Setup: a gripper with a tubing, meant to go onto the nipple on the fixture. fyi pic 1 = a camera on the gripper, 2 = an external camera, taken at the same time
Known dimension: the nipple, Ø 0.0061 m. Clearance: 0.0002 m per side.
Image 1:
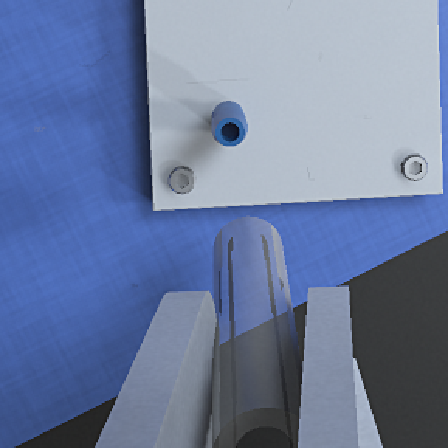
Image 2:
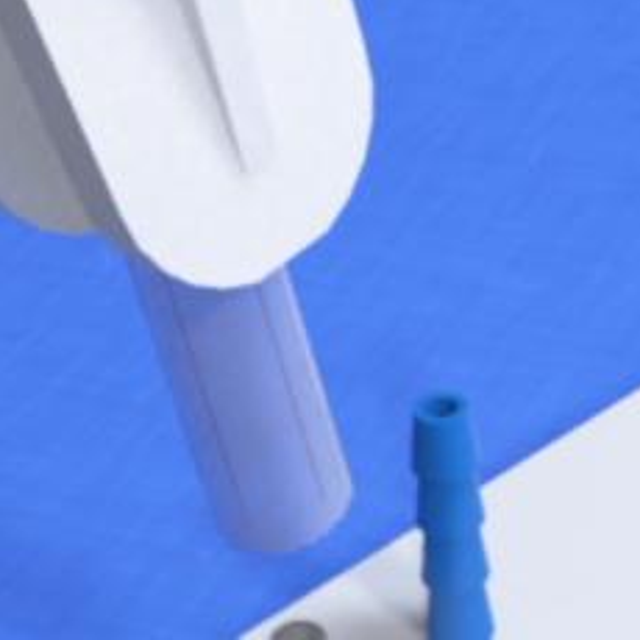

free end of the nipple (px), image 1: [230, 132]
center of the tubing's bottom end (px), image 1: [247, 248]
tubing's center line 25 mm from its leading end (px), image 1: [253, 322]
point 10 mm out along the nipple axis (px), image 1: [231, 139]
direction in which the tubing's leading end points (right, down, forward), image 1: [-0.13, -0.23, 0.97]
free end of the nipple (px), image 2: [440, 407]
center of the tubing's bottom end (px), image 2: [284, 506]
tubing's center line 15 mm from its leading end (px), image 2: [237, 361]
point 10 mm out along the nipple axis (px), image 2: [431, 304]
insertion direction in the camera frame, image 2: [0.05, 0.91, 0.42]
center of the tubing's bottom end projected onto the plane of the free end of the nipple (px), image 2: [285, 518]
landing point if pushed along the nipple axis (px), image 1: [247, 246]
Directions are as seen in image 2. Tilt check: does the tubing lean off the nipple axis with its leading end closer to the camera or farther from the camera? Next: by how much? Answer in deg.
6 deg farther
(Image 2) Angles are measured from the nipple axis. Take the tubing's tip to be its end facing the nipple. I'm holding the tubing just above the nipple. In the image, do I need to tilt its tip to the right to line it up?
No
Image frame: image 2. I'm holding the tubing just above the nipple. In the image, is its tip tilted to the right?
Yes
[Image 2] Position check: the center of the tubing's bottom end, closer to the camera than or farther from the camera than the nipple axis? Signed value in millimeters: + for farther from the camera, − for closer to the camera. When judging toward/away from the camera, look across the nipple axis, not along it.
-13.2
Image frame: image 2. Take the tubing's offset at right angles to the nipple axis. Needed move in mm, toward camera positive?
-13.2 mm
